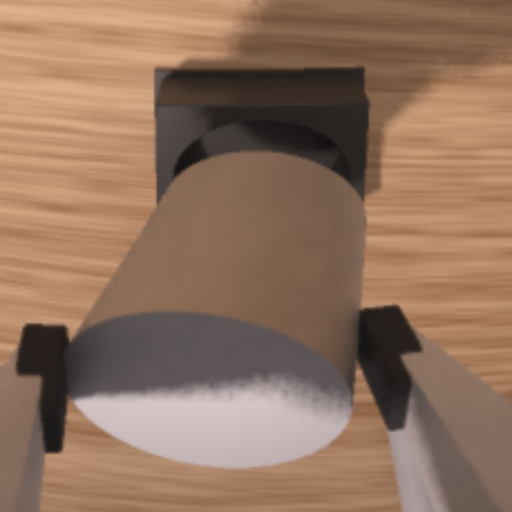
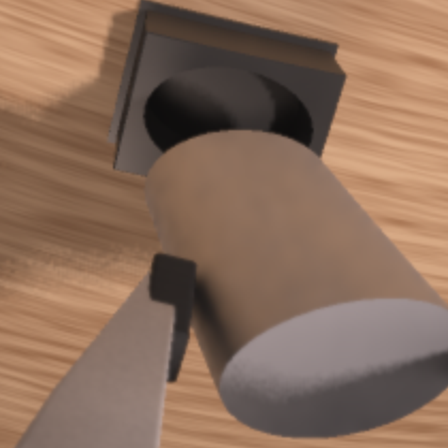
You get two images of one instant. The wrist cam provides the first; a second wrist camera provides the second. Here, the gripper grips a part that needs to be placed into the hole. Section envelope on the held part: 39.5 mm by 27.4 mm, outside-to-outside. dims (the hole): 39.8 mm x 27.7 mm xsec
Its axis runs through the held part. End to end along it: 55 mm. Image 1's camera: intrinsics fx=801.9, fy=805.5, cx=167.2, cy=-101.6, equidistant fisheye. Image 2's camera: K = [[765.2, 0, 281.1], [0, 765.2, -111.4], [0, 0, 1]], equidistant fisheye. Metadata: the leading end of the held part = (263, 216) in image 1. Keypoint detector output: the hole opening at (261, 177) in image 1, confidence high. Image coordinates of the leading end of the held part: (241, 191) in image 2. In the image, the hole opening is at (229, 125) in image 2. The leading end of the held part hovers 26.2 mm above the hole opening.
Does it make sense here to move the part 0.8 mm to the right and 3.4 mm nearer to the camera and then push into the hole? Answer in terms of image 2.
Not yet. Tilt the part's rear end 9° to the left and 4° nearer to the camera, pivoting on its leading end. Then make that move, and guide it straight in.
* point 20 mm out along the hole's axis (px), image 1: (265, 217)
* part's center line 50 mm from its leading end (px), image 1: (209, 372)
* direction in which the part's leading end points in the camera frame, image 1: [0.25, -0.08, 0.96]
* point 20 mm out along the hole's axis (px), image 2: (238, 163)
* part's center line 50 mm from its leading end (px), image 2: (340, 351)
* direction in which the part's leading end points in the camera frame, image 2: [-0.33, -0.14, 0.93]
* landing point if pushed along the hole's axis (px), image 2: (229, 139)
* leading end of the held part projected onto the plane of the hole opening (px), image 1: (258, 163)
